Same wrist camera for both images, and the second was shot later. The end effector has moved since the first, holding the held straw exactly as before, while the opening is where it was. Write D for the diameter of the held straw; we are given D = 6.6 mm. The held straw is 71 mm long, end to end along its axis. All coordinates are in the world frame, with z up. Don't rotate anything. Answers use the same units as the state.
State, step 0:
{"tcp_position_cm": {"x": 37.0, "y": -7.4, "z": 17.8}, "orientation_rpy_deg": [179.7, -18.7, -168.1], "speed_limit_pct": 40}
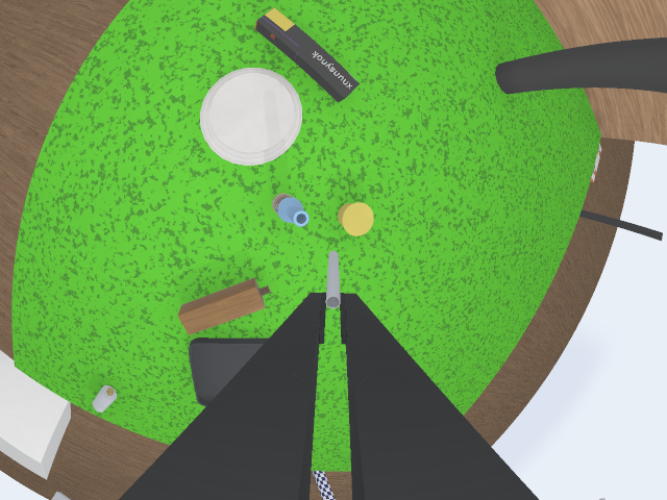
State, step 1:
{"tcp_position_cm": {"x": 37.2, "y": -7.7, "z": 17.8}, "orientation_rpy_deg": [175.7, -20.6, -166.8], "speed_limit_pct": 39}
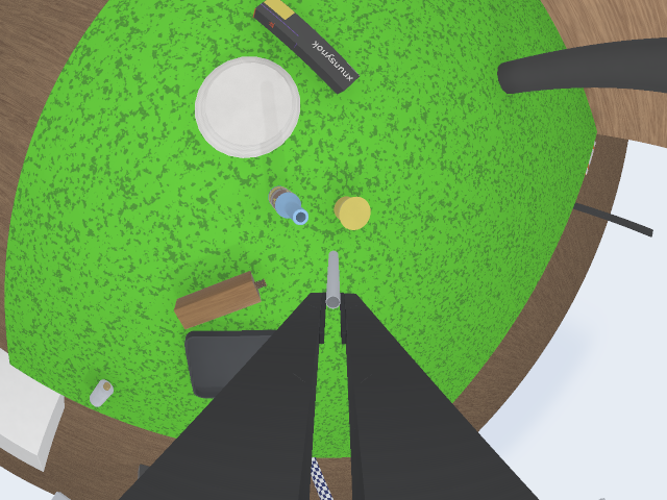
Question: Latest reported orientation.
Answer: [175.7, -20.6, -166.8]
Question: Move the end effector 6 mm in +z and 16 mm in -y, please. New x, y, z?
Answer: {"x": 37.2, "y": -9.3, "z": 18.4}
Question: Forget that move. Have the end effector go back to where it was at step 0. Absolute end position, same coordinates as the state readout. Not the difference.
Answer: {"x": 37.0, "y": -7.4, "z": 17.8}
